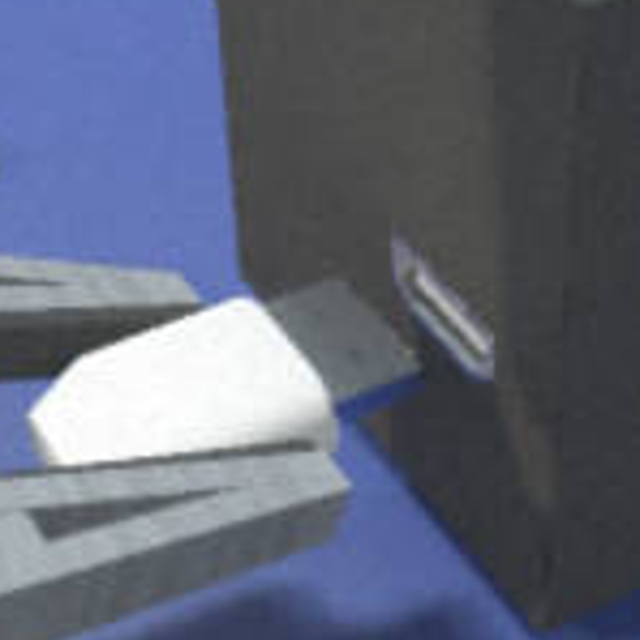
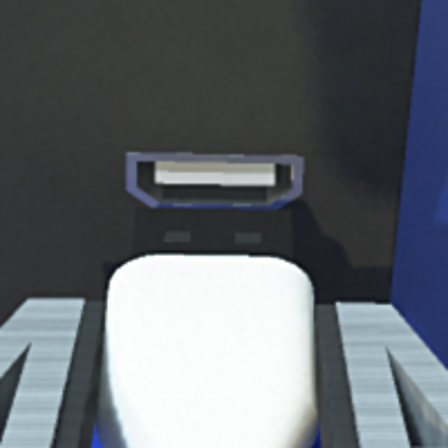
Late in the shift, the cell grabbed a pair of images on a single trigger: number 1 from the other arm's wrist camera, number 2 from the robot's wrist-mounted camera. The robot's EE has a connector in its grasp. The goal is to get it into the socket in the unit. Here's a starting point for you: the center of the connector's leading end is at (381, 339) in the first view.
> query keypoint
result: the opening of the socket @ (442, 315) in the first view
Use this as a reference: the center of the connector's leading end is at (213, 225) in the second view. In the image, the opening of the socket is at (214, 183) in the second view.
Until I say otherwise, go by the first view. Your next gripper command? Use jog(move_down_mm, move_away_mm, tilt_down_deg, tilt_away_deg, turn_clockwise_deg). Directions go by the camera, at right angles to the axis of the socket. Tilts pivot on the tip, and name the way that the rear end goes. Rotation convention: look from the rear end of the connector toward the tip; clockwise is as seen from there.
jog(0.0, 0.0, 0, 0, 0)
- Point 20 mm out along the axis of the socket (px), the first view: (239, 396)
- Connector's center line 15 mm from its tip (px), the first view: (227, 400)
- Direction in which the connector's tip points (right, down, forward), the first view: [0.85, -0.38, 0.37]
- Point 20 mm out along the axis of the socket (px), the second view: (211, 331)
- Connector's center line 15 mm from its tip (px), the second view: (210, 341)
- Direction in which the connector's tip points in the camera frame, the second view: [-0.05, -0.57, 0.82]
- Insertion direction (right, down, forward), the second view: [-0.05, -0.57, 0.82]
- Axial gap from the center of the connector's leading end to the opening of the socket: 6.1 mm
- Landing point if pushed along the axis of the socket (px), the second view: (214, 183)
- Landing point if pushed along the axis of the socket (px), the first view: (442, 315)

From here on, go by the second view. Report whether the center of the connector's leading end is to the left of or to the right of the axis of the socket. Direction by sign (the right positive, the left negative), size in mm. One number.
0.0
